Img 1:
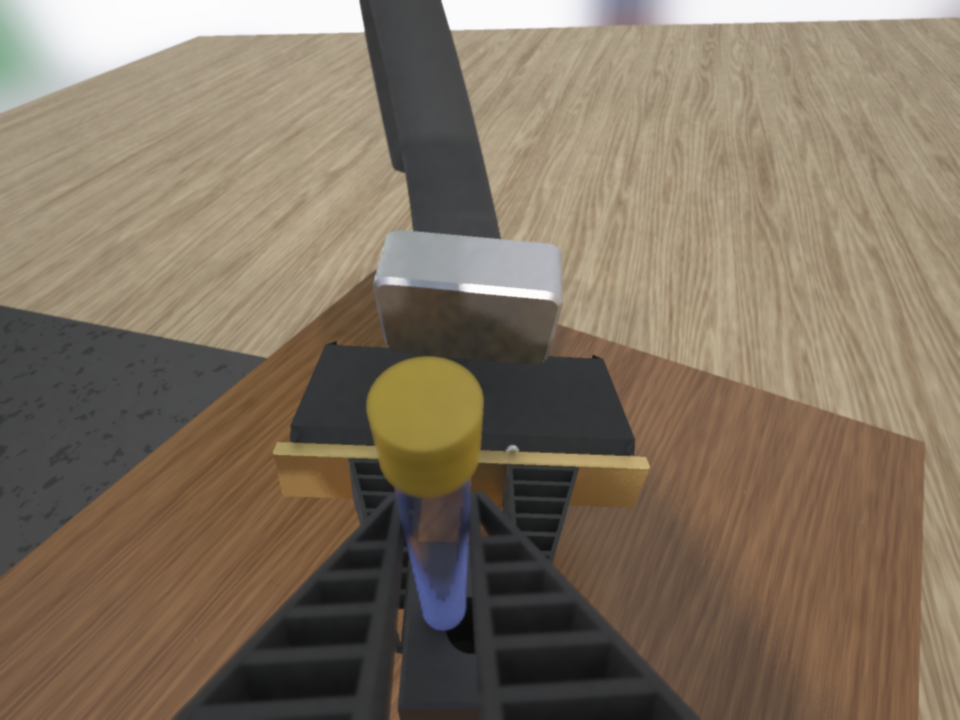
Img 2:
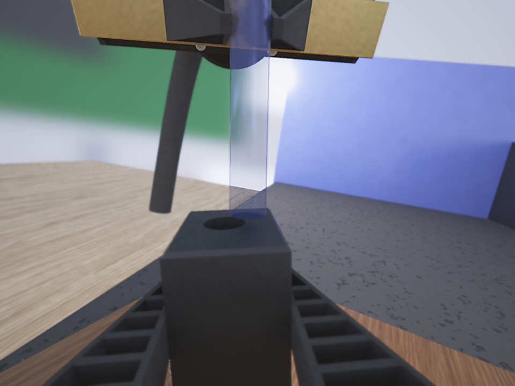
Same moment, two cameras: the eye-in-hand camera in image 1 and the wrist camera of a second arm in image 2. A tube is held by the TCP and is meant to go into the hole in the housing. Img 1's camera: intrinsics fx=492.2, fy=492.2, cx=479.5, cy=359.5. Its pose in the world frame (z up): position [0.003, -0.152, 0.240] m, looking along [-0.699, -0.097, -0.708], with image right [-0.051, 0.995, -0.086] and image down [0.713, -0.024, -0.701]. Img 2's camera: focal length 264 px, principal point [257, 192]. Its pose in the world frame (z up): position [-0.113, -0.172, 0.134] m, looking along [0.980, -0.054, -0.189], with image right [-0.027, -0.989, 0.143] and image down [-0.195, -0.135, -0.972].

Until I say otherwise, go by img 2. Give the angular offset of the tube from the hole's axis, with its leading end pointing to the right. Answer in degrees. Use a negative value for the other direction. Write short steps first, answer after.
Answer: Leading end at [247, 215]
50 mm back along its center line: [250, 34]
If it were straight, that would be at [241, 28]
The difference has a component of 9.0 px to the right
At about 3.78 px/mm, that's 9.0 / 3.78 = 2.4 mm
Its back end leans asin(2.4 / 50) = 3° that way, so its leading end points to the left
Answer: -3
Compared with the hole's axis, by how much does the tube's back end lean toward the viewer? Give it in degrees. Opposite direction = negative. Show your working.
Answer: If it were straight, the tube would be seen about 74° from end-on
It's seen about 78° from end-on
Its back end leans 78 - 74 = 4° away from the viewer, so its leading end points toward the viewer
Answer: -4
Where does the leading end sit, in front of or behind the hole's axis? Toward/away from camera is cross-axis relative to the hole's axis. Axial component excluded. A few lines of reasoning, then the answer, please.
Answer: Img 2: leading end at [247, 215], hole at [224, 222]
Img 1: leading end at [443, 606], hole at [471, 624]
Let g be the gap along the axis, d the offset away from img 2's camera, and s the offset to the right in img 2
s ≈ 6.9 mm
In img 2 it looks 1.8 mm out along the axis: 0.95 g + 0.3 d - 0.01 s = 1.8
In img 1 it looks 2.2 mm out along the axis: 0.28 g - 0.93 d - 0.22 s = 2.2
Solving: g = 2.9 mm, d = -3.1 mm
Answer: in front
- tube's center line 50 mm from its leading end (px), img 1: [436, 527]
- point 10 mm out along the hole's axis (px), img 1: [474, 611]
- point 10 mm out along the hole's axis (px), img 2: [223, 190]
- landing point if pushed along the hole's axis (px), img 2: [247, 224]
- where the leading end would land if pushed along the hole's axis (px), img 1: [443, 610]
